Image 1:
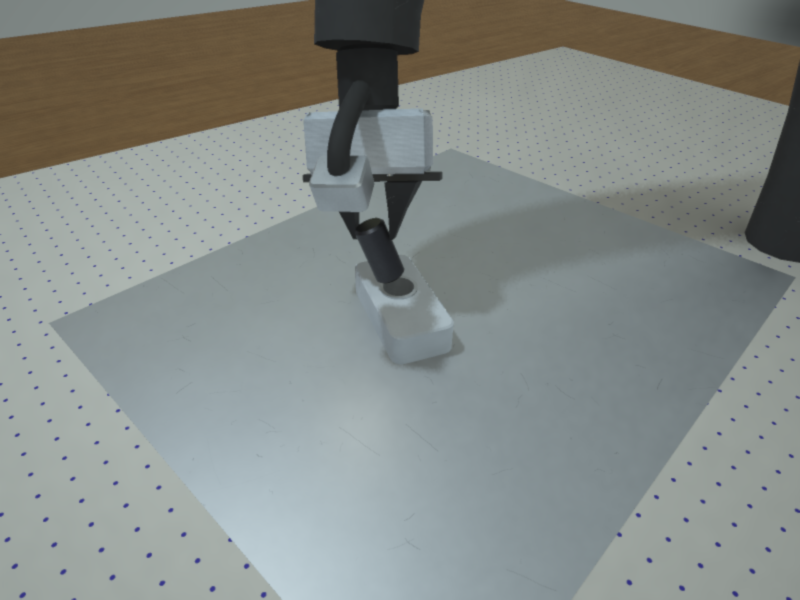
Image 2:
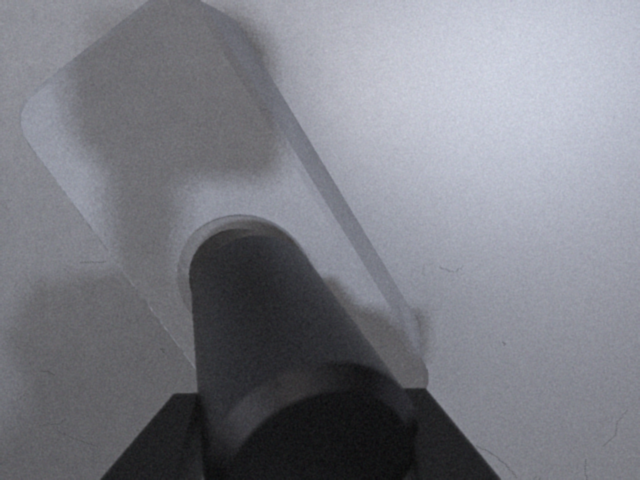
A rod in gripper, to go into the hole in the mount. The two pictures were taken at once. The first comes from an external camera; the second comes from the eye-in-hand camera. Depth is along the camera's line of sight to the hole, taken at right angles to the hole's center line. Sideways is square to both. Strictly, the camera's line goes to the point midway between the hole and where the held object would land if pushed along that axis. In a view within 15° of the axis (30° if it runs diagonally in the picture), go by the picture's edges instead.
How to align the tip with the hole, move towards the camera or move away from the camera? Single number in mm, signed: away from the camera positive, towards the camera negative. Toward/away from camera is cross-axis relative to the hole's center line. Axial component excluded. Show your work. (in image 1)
Image 1: tip at (391, 275), hole at (398, 286)
Image 2: tip at (254, 290), hole at (243, 282)
Let g be the gap along the axis, d the offset away from image 1's camera, and s the offset to the right in image 1
s ≈ -6.0 mm
In image 1 it looks 8.1 mm out along the axis: 0.8 g + 0.59 d = 8.1
In image 2 it looks 2.6 mm across the axis (right is positive): 0.7 d - 0.72 s = 2.6
Solving: g = 11.9 mm, d = -2.5 mm
Final answer: 2.5
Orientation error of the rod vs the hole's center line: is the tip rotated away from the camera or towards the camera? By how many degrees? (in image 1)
5° towards
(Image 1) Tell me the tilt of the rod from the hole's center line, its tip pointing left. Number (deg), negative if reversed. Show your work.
Tip at (391, 275)
30 mm back along its center line: (376, 243)
If it were straight, that would be at (391, 243)
The difference has a component of 14.3 px left
At about 1.33 px/mm, that's 14.3 / 1.33 = 10.8 mm
Its back end leans asin(10.8 / 30) = 21° that way, so its tip points right
Final answer: -21
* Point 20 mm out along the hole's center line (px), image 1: (398, 265)
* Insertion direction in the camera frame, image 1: [-0.02, 0.79, 0.61]
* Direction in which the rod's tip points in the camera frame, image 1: [0.34, 0.79, 0.50]
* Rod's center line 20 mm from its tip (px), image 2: (274, 343)
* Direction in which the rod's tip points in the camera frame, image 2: [-0.28, -0.30, 0.91]
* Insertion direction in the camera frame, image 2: [0.10, -0.30, 0.95]
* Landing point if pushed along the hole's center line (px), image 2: (267, 268)
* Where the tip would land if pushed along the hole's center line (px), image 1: (391, 288)
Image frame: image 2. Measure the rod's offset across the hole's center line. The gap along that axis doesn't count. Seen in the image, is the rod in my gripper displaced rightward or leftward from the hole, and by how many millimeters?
Rightward, 2.8 mm
